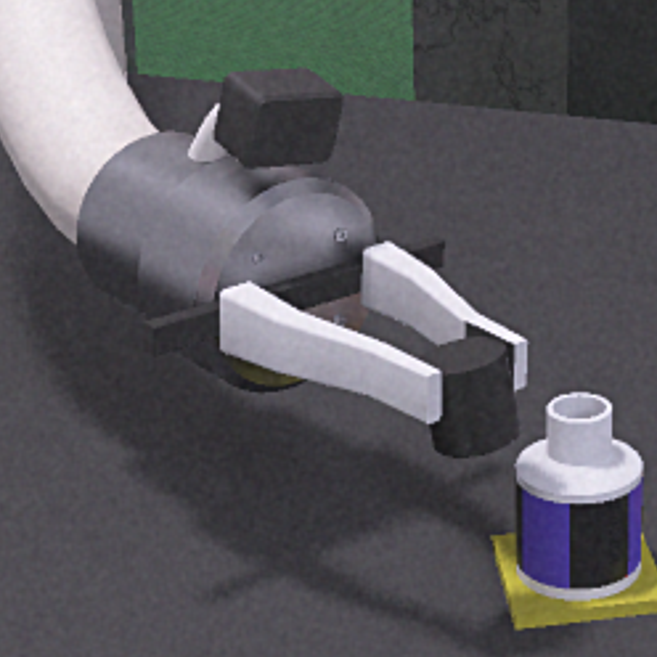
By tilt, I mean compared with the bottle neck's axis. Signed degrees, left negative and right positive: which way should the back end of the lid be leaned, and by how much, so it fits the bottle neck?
+10°

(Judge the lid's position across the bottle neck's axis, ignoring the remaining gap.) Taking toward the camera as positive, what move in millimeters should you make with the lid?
-29.2 mm

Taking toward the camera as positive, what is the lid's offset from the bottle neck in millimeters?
29.2 mm

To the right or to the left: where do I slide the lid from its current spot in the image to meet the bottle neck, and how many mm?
To the right, 33.2 mm

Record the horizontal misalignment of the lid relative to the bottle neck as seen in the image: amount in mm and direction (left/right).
33.2 mm left
